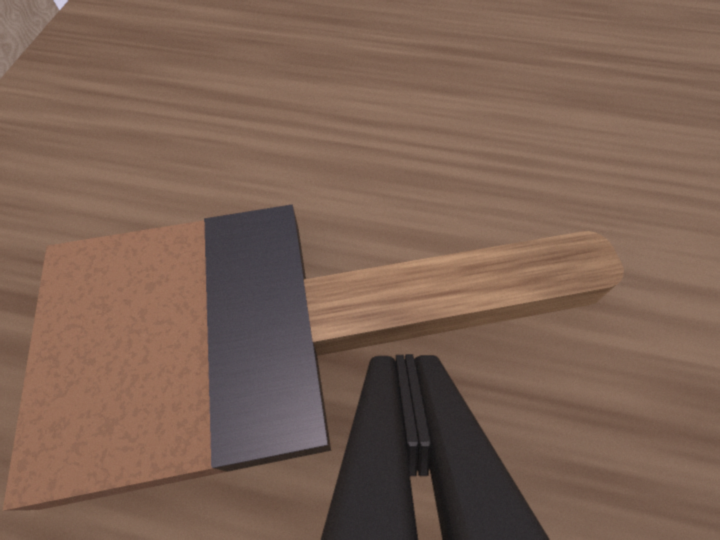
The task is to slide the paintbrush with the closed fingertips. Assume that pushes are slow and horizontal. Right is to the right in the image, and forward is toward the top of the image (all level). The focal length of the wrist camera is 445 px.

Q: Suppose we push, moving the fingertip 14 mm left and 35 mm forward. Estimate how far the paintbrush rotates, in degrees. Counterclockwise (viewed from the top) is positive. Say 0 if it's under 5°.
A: 24

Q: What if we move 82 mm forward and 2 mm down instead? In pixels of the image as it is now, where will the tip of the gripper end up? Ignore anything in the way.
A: [392, 133]
